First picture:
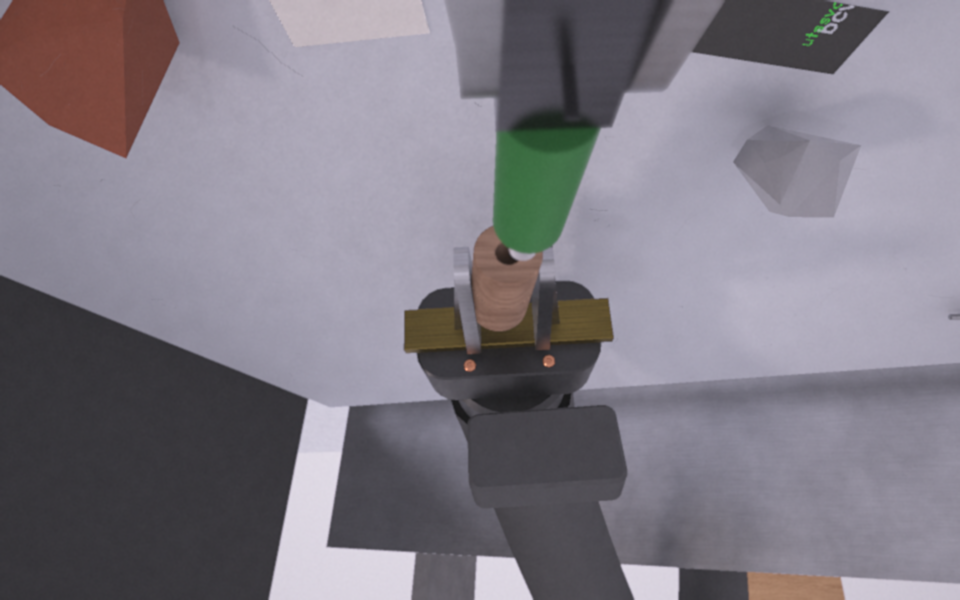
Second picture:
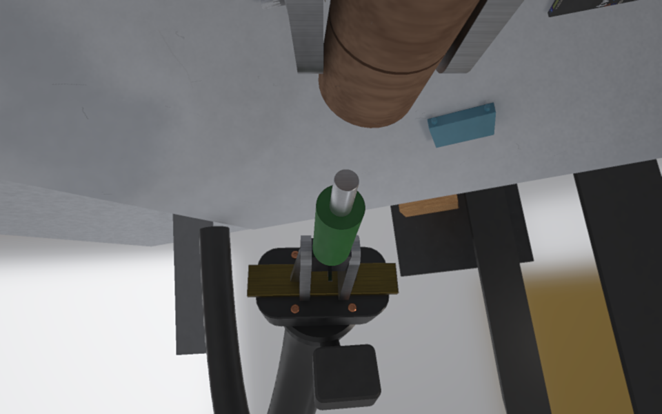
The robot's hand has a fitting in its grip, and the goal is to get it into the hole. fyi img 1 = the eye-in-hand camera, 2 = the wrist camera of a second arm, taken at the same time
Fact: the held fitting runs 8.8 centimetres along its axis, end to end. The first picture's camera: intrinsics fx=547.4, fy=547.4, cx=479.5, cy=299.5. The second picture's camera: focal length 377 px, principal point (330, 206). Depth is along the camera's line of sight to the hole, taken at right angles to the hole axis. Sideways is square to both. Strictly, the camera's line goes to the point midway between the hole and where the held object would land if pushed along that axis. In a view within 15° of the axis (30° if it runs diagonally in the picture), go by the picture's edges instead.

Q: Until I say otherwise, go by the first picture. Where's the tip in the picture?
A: (522, 247)

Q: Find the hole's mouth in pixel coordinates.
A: (508, 252)

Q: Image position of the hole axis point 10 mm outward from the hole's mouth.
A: (511, 236)

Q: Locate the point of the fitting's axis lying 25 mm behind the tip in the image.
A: (530, 207)

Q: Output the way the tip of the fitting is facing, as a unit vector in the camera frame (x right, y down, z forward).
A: [0.01, 0.25, 0.97]

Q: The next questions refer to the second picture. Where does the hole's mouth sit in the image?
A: (367, 83)

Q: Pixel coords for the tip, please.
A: (346, 180)

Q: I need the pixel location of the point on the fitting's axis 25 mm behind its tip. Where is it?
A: (338, 214)

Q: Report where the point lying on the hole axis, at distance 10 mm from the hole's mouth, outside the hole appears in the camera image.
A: (358, 107)

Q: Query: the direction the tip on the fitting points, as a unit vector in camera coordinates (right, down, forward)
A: [0.07, -0.40, -0.91]

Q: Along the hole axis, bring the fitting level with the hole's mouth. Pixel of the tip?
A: (367, 137)

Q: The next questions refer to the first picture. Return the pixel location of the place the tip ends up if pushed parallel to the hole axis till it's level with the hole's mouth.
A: (512, 290)

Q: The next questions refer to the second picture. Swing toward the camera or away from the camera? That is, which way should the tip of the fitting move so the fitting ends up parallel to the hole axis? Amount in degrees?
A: 6° toward

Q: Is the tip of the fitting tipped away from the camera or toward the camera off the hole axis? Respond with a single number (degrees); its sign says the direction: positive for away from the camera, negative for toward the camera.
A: 6

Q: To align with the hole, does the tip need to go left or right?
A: Left

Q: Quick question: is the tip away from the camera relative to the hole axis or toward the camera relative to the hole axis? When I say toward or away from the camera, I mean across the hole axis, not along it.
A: Toward

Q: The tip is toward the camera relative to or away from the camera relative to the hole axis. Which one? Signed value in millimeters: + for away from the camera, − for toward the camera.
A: -12.1

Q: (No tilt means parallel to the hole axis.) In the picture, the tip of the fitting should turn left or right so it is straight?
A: right

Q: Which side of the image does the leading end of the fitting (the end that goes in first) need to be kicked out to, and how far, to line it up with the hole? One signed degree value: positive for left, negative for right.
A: -6°

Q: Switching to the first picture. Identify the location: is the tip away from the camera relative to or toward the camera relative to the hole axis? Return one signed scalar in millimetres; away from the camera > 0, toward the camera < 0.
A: -12.5

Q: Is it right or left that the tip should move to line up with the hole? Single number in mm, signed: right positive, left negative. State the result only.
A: -3.7

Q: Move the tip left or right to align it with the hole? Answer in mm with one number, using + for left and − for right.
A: 3.7

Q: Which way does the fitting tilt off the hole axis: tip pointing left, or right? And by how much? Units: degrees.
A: 1° right
